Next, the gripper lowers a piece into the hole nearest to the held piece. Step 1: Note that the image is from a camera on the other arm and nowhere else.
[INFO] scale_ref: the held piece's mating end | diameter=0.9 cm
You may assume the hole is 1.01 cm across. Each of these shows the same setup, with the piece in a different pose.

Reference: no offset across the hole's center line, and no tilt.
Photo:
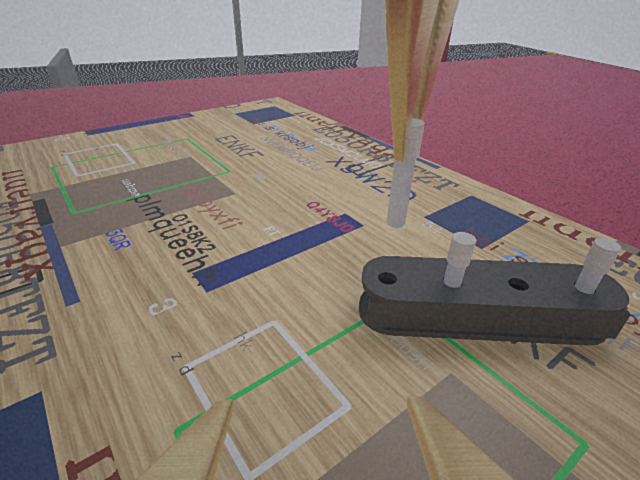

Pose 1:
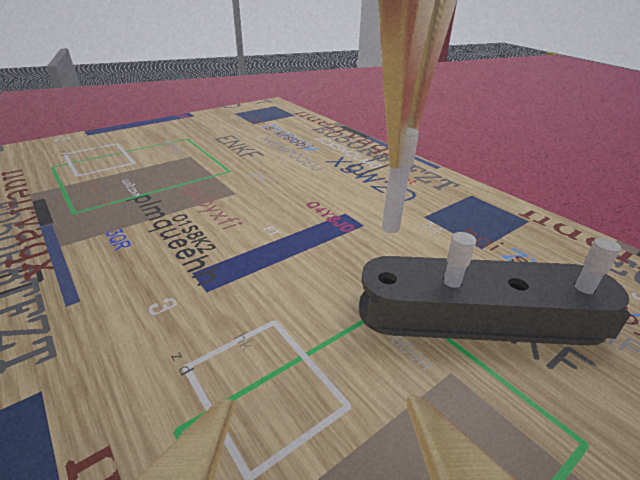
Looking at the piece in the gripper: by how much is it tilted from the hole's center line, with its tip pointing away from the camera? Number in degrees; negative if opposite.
-3
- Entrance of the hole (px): (387, 278)
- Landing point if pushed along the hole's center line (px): (384, 273)
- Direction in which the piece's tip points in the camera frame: [-0.04, 0.85, 0.53]
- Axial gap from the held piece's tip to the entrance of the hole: 28.7 mm

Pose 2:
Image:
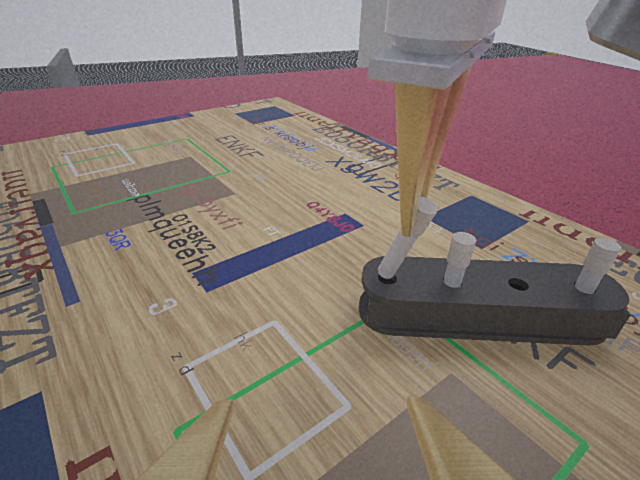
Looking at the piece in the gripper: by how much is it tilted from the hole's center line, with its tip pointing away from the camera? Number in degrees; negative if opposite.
10
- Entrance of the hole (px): (387, 278)
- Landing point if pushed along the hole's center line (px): (384, 277)
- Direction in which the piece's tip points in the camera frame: [-0.24, 0.66, 0.72]
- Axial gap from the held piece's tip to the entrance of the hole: 3.5 mm

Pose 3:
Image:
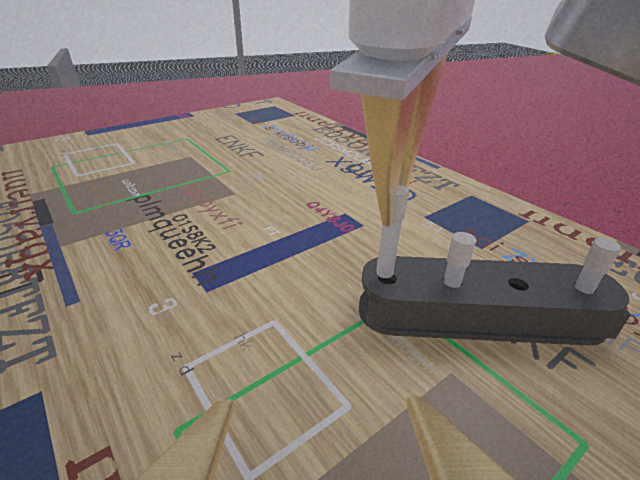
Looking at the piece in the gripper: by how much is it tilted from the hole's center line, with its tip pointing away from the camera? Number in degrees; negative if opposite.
0
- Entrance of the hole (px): (387, 278)
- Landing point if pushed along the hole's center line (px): (384, 277)
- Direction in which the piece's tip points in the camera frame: [-0.02, 0.82, 0.57]
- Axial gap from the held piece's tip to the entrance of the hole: 3.3 mm

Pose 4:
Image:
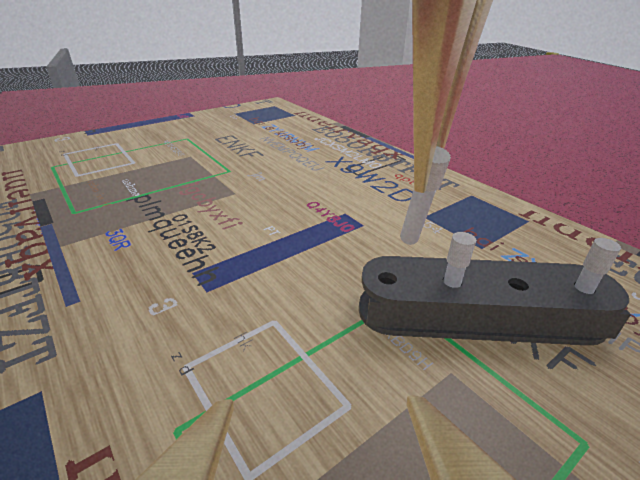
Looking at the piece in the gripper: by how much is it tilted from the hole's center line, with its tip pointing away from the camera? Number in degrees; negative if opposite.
13
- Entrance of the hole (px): (387, 278)
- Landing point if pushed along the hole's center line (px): (401, 282)
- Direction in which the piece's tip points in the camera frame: [-0.05, 0.66, 0.75]
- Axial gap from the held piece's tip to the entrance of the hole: 28.1 mm

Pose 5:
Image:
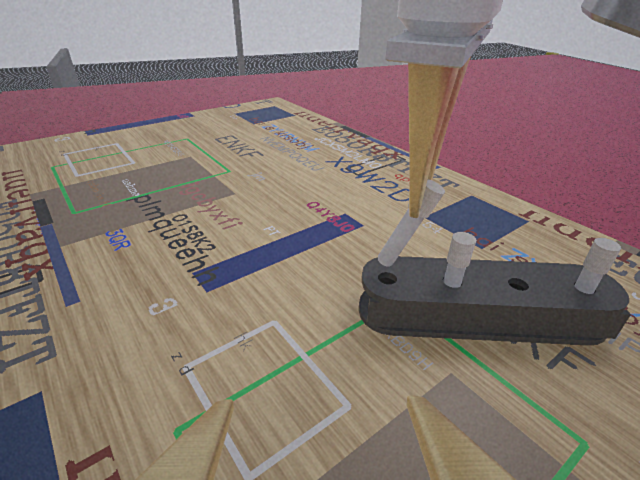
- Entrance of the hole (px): (387, 278)
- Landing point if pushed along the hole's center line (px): (383, 272)
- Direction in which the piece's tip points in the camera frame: [-0.37, 0.73, 0.58]
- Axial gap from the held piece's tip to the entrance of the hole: 7.5 mm

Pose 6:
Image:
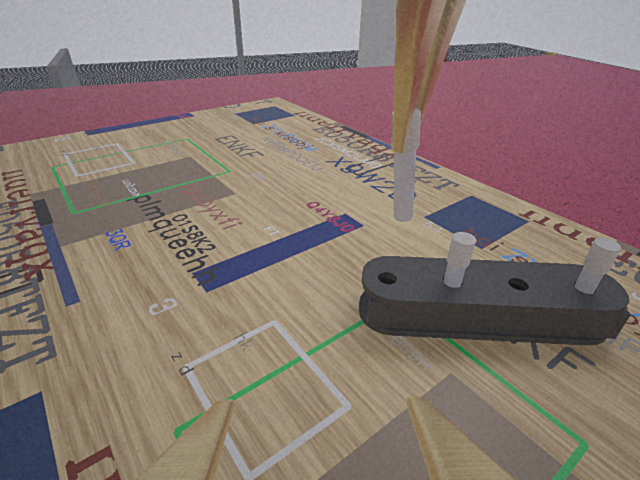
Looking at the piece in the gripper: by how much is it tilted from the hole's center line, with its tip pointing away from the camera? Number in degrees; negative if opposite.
2
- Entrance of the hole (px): (387, 278)
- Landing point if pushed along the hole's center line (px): (392, 281)
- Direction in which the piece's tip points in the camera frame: [0.10, 0.81, 0.58]
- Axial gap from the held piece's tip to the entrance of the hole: 39.5 mm

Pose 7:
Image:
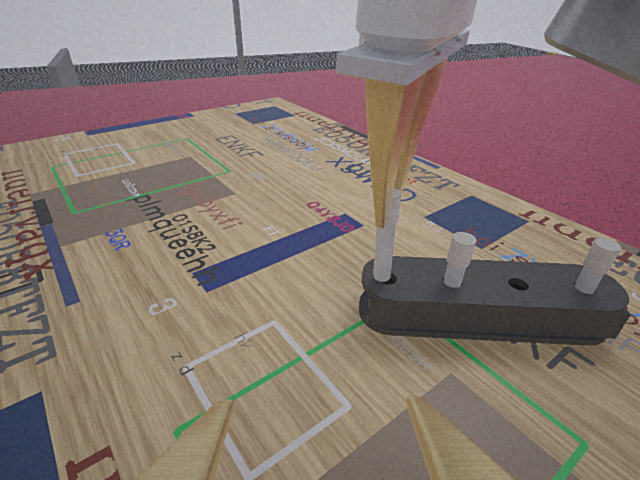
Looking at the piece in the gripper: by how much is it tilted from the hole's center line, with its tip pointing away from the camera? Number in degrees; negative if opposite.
-1
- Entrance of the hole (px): (387, 278)
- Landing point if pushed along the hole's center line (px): (381, 279)
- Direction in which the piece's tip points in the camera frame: [0.02, 0.84, 0.55]
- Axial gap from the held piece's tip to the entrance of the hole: 1.9 mm
